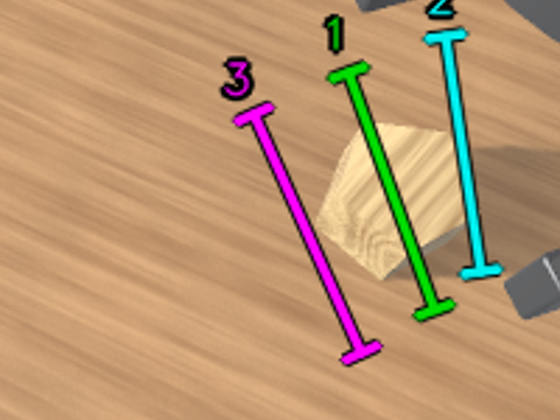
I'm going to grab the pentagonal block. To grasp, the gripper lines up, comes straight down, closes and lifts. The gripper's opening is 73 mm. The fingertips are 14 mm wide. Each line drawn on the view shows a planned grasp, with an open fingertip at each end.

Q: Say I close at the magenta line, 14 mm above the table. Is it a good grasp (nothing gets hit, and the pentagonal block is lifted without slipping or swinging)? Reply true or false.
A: false
